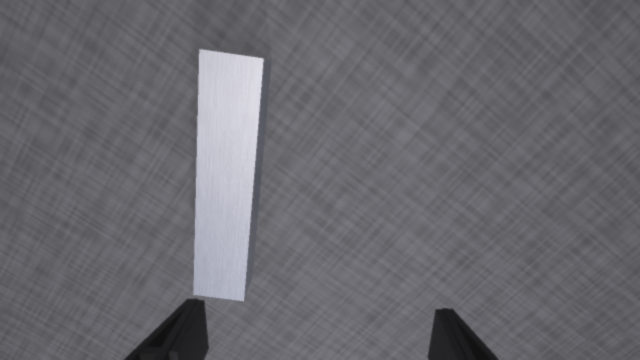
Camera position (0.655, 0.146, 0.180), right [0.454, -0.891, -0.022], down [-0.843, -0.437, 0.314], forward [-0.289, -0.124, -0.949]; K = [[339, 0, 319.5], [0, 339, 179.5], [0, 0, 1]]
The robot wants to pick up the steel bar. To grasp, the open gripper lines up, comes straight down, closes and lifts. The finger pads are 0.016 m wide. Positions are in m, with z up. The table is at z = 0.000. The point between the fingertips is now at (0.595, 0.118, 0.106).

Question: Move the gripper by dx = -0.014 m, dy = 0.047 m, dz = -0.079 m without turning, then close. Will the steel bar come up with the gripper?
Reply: No
